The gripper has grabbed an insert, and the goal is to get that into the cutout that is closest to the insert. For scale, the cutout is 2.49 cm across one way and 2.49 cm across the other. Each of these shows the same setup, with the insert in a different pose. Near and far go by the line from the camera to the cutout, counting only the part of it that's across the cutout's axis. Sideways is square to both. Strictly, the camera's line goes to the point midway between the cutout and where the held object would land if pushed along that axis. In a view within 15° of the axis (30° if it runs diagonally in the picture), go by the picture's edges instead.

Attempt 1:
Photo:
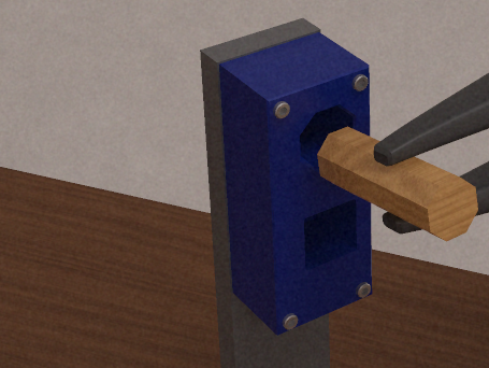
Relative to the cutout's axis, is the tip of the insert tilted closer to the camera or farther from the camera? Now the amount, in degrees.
7 degrees farther
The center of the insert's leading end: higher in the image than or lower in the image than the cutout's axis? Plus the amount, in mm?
2 mm lower
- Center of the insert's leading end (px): (341, 155)
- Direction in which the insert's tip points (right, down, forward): [-0.57, -0.18, 0.80]

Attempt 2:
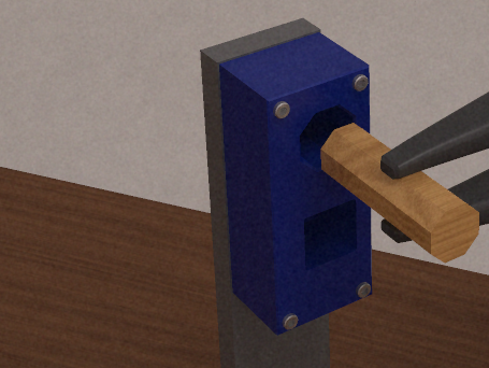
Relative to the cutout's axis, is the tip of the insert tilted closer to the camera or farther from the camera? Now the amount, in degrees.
0 degrees
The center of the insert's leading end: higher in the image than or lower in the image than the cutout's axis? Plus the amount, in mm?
0 mm
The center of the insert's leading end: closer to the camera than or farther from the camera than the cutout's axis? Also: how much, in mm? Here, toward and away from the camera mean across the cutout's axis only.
0 mm
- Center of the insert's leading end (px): (344, 150)
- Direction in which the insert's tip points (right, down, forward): [-0.57, -0.34, 0.75]

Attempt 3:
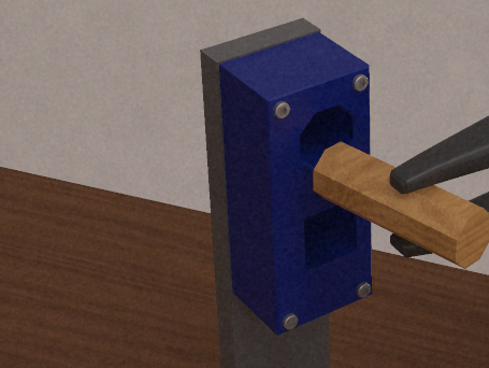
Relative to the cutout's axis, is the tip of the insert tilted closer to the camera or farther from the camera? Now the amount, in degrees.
10 degrees closer
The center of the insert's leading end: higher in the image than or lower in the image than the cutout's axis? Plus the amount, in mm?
9 mm lower
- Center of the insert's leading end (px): (332, 169)
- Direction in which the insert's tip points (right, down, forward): [-0.75, -0.28, 0.60]

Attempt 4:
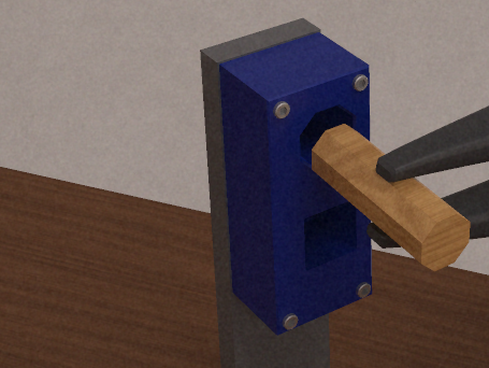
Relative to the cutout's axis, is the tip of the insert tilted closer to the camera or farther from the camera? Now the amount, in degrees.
3 degrees closer
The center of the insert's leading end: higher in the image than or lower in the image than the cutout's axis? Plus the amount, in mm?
2 mm lower
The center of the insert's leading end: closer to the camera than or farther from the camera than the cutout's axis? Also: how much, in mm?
2 mm closer
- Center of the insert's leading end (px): (334, 150)
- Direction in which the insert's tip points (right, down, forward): [-0.58, -0.39, 0.72]

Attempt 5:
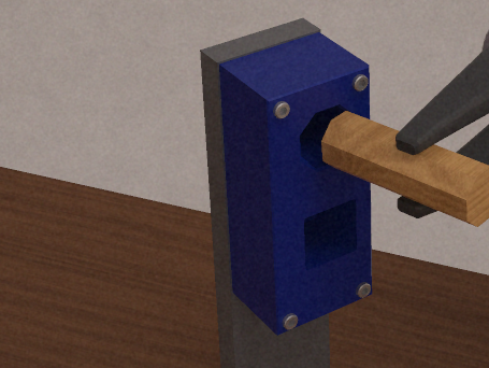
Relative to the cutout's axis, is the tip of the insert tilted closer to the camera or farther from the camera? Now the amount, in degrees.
10 degrees closer
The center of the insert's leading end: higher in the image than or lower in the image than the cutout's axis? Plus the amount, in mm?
3 mm higher
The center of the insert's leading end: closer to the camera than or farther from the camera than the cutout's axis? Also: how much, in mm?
2 mm farther
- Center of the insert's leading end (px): (340, 139)
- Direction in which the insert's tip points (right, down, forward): [-0.77, -0.24, 0.60]

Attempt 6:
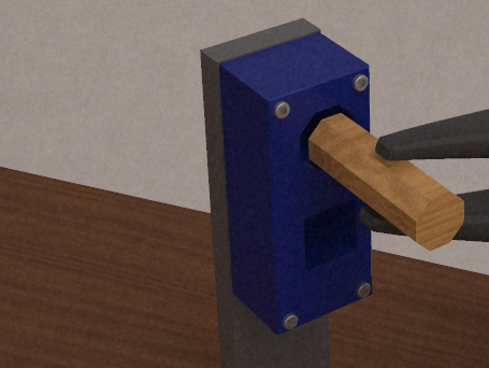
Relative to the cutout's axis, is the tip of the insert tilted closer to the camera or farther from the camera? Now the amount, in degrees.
0 degrees
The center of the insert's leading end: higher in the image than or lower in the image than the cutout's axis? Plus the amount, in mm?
0 mm
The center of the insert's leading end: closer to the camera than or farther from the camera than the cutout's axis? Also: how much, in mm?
0 mm
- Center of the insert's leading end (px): (331, 140)
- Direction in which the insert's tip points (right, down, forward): [-0.57, -0.34, 0.75]

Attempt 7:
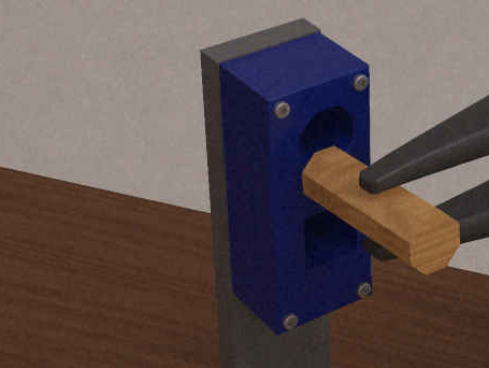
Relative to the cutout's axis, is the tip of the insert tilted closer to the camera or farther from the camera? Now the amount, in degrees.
4 degrees farther
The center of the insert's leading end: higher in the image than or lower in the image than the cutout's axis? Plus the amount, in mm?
12 mm lower
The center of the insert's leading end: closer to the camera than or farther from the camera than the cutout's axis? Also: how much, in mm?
0 mm
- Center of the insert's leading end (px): (326, 174)
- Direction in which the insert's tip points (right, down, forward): [-0.57, -0.25, 0.79]
